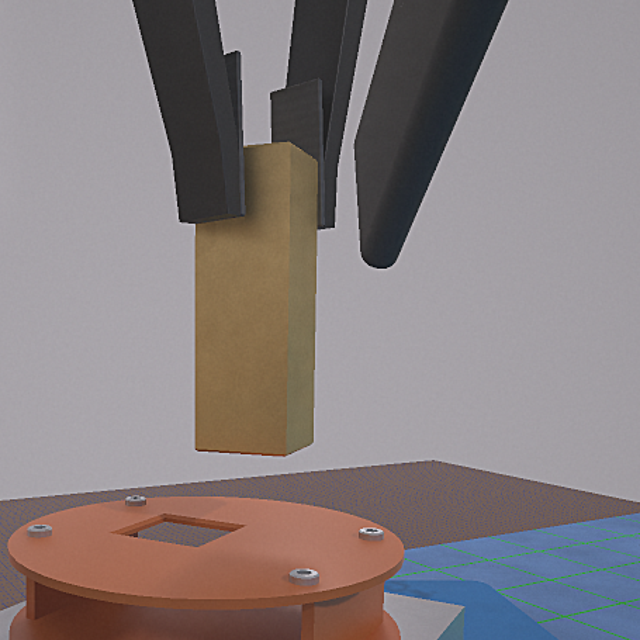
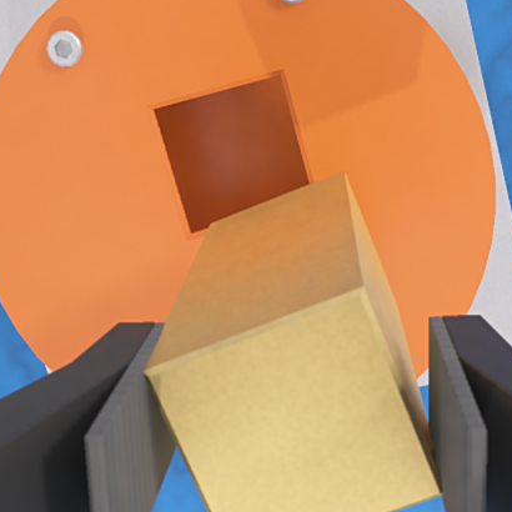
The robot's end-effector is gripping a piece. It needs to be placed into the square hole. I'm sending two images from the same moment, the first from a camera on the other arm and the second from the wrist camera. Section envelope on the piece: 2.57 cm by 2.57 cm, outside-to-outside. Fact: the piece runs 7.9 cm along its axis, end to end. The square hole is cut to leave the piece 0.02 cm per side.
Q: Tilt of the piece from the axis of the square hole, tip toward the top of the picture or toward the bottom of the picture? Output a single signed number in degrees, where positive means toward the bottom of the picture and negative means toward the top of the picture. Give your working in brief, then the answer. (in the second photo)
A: Tip at (303, 261)
50 mm back along its center line: (299, 350)
If it were straight, that would be at (299, 354)
The difference has a component of 3.9 px toward the top of the picture
At about 6.97 px/mm, that's 3.9 / 6.97 = 0.6 mm
Its rear end leans asin(0.6 / 50) = 1° that way, so its tip points toward the bottom of the picture
So: 1
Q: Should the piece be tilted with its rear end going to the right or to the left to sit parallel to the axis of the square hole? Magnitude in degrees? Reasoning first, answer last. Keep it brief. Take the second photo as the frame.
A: Tip at (303, 261)
50 mm back along its center line: (299, 350)
If it were straight, that would be at (299, 354)
The difference has a component of 0.8 px to the right
At about 7.38 px/mm, that's 0.8 / 7.38 = 0.1 mm
Its rear end leans asin(0.1 / 50) = 0° that way
So: 0 degrees
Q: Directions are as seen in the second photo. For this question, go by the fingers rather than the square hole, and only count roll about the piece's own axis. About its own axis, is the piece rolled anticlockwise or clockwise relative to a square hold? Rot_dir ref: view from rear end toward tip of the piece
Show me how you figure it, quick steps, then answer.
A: Across its tip, its midline runs from (242, 285) to (366, 237)
Square in the fingers, that would run from (236, 263) to (371, 259)
So it's rolled about 20° anticlockwise
So: Anticlockwise
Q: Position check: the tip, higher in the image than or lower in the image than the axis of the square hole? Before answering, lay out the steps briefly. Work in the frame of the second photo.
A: Tip at (303, 261), square hole at (233, 156)
Gap along the axis ≈ 23.4 mm
Pushed straight in, it lands at (305, 232)
Its miss has a component of 75.3 px toward the bottom of the picture
Scale that way ≈ 4.91 px/mm
Offset = 75.3 / 4.91 = 15.3 mm
So: Lower
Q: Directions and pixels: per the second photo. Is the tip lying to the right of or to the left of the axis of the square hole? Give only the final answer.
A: Right
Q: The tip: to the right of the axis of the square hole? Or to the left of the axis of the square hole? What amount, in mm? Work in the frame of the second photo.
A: 14.3 mm right
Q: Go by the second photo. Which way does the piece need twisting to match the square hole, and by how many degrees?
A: Clockwise, 7°
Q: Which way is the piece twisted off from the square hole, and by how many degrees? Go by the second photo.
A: Counterclockwise, 7°
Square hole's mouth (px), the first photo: (179, 529)
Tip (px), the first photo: (255, 448)
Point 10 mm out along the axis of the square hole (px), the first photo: (179, 494)
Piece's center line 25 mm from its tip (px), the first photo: (256, 357)
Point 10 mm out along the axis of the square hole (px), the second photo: (229, 165)
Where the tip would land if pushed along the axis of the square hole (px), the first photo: (254, 530)
